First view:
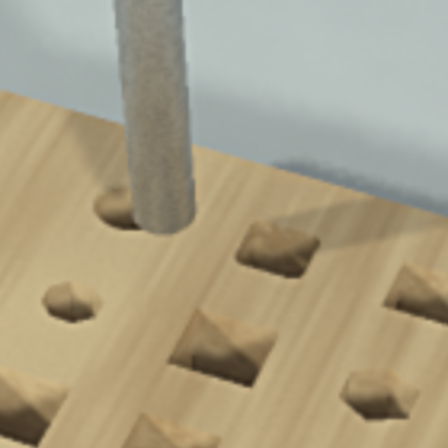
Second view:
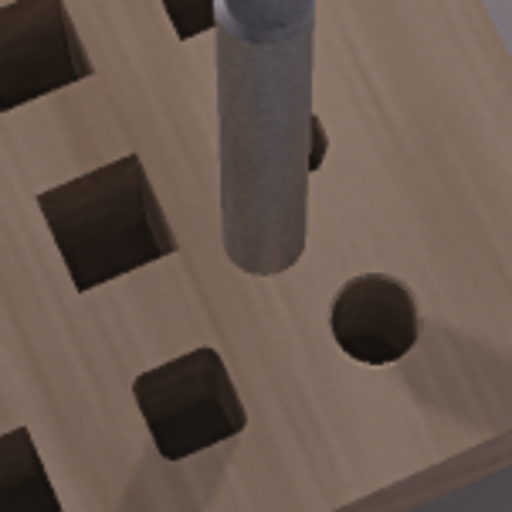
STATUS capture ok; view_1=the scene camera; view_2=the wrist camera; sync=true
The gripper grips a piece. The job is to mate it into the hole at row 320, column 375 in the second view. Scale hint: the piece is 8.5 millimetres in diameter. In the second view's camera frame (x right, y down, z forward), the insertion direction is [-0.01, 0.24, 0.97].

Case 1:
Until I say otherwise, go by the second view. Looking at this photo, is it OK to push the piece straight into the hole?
Not yet. Swing the piece's upper end 10 degrees down in the image, pivoting on its bottom. Shift the piece 11.8 mm right and 5.9 mm down in the image. Then push it straight in.
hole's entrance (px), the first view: (130, 206)
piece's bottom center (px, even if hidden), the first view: (164, 215)
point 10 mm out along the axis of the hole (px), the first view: (134, 150)
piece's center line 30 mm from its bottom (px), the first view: (152, 55)
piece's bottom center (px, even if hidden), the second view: (264, 241)
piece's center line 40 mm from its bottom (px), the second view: (264, 33)
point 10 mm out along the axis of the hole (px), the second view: (381, 295)
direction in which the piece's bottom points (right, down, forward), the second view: [0.00, 0.41, 0.91]
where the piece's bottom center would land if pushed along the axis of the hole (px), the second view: (263, 266)
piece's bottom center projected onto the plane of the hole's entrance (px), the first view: (160, 268)

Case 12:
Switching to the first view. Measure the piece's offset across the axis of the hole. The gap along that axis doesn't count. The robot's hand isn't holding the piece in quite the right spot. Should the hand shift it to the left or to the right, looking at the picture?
It should shift it to the left.

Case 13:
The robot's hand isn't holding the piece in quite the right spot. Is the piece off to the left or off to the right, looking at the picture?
It's off to the right.
